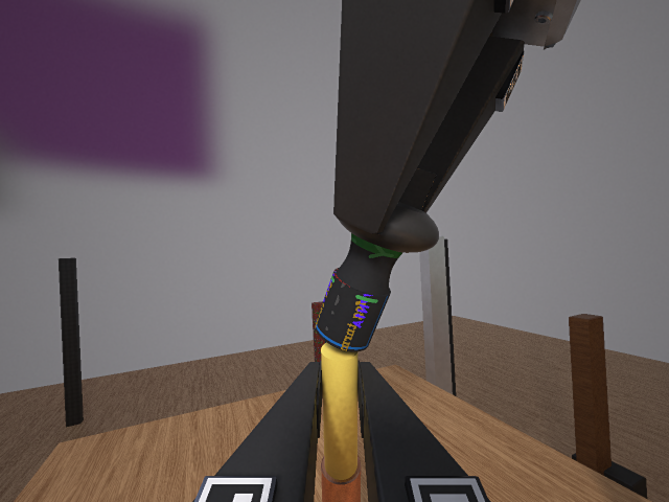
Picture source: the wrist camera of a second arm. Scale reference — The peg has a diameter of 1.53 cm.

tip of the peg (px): [339, 349]
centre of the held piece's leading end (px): [342, 333]
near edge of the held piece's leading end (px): [342, 350]
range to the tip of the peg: 13.2 cm
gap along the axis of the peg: 6.4 mm
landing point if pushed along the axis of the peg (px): [342, 347]

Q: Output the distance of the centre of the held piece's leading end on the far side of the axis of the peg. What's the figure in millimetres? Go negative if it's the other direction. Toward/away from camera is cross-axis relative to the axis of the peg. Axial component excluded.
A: 1.7

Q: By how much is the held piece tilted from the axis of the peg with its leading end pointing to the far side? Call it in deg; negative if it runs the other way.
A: 0.6

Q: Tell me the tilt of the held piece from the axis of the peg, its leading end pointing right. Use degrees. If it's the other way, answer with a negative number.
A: -19.3

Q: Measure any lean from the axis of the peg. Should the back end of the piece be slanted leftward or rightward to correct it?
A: It should be slanted leftward.
